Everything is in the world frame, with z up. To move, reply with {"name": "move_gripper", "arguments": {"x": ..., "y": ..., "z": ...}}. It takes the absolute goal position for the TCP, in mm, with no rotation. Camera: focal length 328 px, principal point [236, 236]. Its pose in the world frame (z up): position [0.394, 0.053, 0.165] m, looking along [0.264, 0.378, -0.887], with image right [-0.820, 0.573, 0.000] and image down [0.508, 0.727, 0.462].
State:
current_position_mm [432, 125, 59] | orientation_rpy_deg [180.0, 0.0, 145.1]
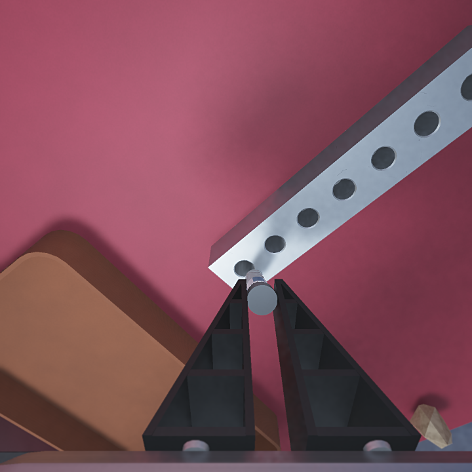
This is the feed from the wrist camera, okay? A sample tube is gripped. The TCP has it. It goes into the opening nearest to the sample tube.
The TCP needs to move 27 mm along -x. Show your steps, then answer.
Now at [432, 125, 59]
Move by [-27, 0, 0]
x: 432 - 27 = 405
y: 125 + 0 = 125
z: 59 + 0 = 59
Final answer: {"name": "move_gripper", "arguments": {"x": 405, "y": 125, "z": 59}}

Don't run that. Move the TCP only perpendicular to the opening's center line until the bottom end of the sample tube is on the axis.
{"name": "move_gripper", "arguments": {"x": 435, "y": 121, "z": 59}}
